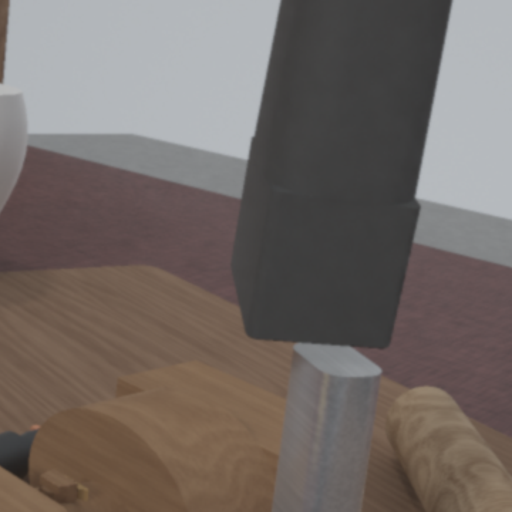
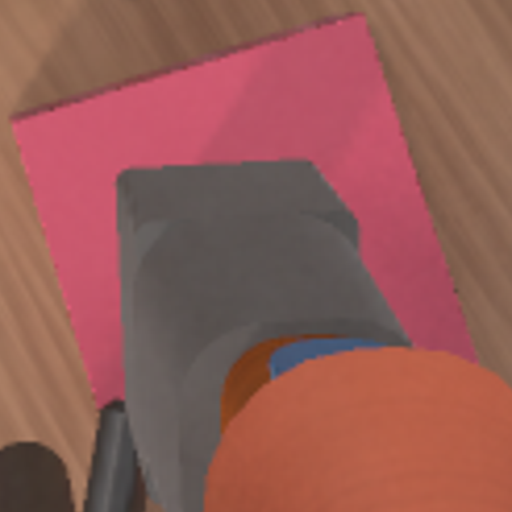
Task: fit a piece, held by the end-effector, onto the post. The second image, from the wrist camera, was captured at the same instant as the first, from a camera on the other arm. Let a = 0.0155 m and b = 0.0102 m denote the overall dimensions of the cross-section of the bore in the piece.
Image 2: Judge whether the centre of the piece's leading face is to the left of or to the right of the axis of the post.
left
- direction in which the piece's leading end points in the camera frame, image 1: [-0.20, 0.93, 0.31]
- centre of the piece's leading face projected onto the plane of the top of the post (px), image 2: (213, 281)
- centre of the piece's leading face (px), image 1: (305, 304)
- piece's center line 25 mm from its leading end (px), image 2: (262, 377)
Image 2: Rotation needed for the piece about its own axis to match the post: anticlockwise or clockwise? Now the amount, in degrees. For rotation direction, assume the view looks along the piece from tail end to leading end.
14 deg anticlockwise
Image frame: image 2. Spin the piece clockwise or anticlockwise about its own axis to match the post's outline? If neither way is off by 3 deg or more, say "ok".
anticlockwise
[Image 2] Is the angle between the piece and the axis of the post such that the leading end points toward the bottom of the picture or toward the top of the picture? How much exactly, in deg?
9 deg up
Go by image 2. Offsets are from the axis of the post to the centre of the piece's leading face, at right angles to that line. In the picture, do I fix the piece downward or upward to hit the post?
Fix it downward in the picture.
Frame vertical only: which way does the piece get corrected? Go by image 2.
Toward the bottom
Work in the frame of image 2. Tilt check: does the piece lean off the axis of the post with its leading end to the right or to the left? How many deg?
1 deg left
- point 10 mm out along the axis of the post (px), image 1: (346, 289)
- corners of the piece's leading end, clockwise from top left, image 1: (229, 263), (354, 275), (391, 350), (245, 340)
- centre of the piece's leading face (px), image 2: (221, 290)
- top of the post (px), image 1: (336, 358)
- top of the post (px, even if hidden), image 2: (264, 306)
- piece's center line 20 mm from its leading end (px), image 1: (331, 168)
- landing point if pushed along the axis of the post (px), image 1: (299, 350)
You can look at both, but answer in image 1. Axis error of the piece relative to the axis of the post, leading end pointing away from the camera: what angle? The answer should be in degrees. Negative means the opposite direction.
+9
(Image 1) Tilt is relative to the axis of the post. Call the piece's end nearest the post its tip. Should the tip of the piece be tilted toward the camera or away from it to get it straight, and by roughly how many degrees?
Toward the camera, 9°
